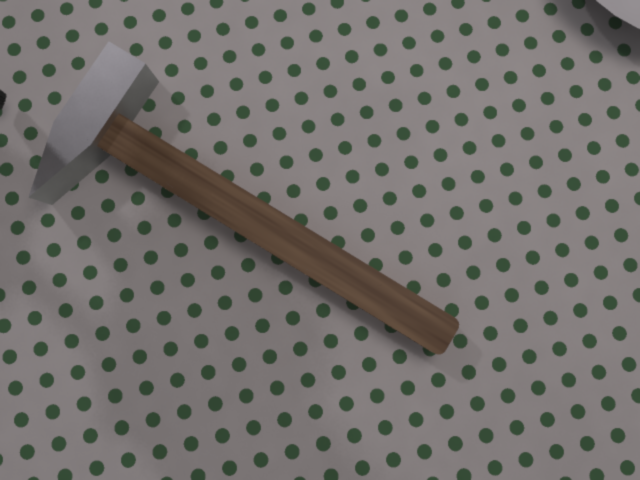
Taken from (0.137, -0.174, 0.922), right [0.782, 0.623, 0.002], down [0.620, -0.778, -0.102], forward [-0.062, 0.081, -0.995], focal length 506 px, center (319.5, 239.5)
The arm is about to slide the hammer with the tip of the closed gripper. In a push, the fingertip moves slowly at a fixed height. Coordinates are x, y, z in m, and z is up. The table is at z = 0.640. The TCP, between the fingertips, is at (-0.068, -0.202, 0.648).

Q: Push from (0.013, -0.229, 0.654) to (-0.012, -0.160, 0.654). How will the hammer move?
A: It slides, and turns clockwise by about 10° (seen from above).
